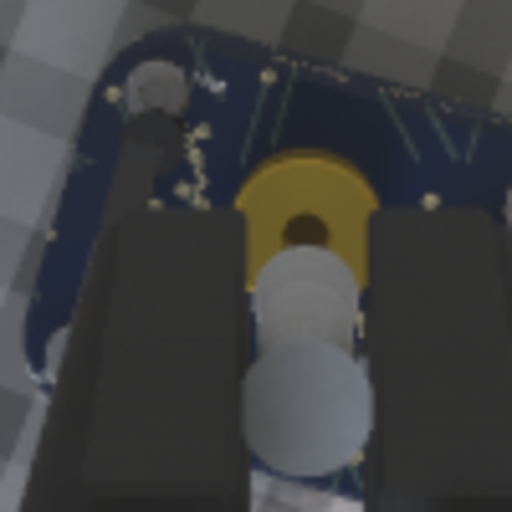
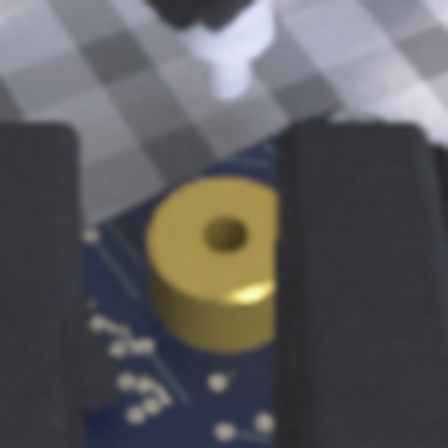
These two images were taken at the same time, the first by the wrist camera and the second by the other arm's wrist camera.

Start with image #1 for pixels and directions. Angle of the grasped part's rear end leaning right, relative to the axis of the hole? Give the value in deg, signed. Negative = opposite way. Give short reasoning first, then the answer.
Tip at (306, 281)
30 mm back along its center line: (305, 389)
If it were straight, that would be at (306, 389)
The difference has a component of 0.6 px left
At about 17.94 px/mm, that's 0.6 / 17.94 = 0.0 mm
Its rear end leans asin(0.0 / 30) = 0° that way
Answer: 0
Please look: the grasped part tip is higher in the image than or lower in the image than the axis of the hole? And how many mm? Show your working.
Tip at (306, 281), hole at (305, 237)
Gap along the axis ≈ 18.5 mm
Pushed straight in, it lands at (305, 237)
Its miss has a component of 0.0 px toward the top of the picture
Scale that way ≈ 12.22 px/mm
Offset = 0.0 / 12.22 = 0.0 mm
Answer: 0.0 mm
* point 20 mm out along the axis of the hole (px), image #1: (306, 286)
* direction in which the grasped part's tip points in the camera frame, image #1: [0.00, 0.04, 1.00]
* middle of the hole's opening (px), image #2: (225, 234)
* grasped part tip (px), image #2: (225, 81)
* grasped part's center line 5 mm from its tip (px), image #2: (225, 36)
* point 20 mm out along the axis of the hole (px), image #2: (225, 68)
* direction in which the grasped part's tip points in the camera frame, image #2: [0.01, 0.80, 0.60]
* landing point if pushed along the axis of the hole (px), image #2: (225, 234)
